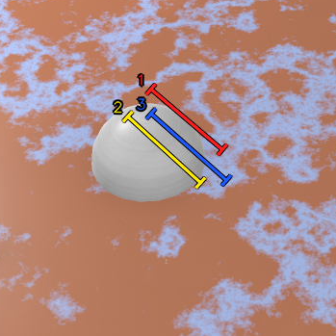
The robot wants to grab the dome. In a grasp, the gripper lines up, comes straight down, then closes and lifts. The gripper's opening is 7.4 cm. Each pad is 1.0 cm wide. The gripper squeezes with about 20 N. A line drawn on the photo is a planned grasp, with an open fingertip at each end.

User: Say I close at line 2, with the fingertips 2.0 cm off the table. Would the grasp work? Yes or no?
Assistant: No
